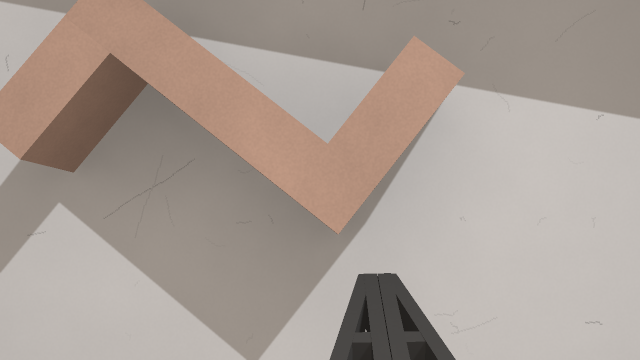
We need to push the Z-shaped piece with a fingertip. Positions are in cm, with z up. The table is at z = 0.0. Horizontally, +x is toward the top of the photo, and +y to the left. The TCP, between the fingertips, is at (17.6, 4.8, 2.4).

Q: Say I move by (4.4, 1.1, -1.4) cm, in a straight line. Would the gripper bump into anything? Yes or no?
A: Yes
